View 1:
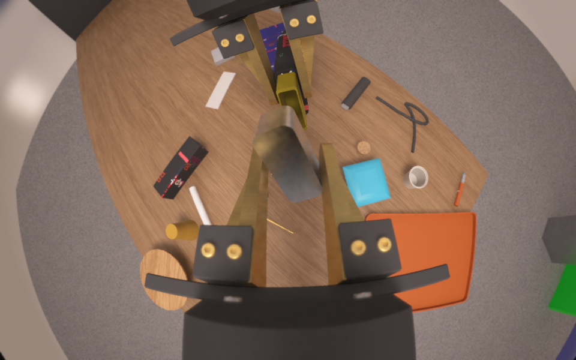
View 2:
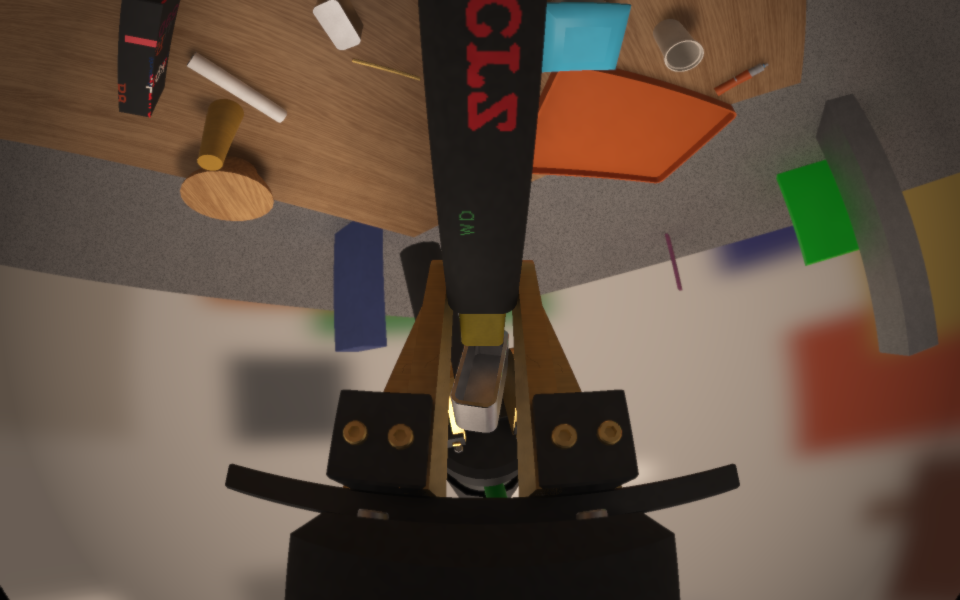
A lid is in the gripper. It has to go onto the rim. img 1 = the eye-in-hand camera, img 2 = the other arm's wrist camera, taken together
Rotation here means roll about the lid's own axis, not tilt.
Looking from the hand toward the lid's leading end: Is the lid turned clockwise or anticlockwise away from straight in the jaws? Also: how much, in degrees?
Anticlockwise, 22 degrees
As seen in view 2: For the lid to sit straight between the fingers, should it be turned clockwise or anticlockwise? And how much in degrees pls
Anticlockwise, 22 degrees
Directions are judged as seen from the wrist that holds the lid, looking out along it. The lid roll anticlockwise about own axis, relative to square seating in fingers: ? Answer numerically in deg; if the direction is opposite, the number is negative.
22
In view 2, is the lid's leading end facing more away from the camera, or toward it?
Toward
